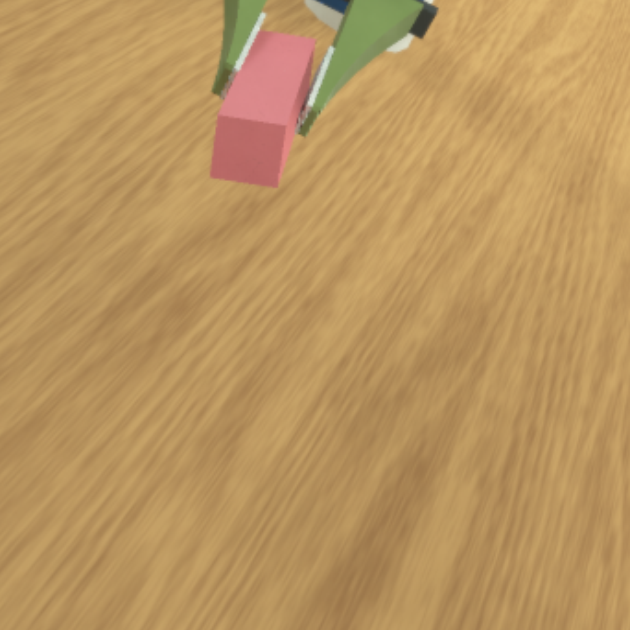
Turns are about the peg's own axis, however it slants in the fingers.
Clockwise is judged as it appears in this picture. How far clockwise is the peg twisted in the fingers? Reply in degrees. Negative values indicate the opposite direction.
-18
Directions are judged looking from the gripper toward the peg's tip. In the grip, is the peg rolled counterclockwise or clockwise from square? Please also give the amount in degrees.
Clockwise, 18°
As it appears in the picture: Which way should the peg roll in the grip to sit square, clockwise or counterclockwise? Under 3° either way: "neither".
Clockwise
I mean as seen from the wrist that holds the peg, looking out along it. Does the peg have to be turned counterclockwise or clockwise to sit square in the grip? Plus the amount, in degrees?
Counterclockwise, 18°
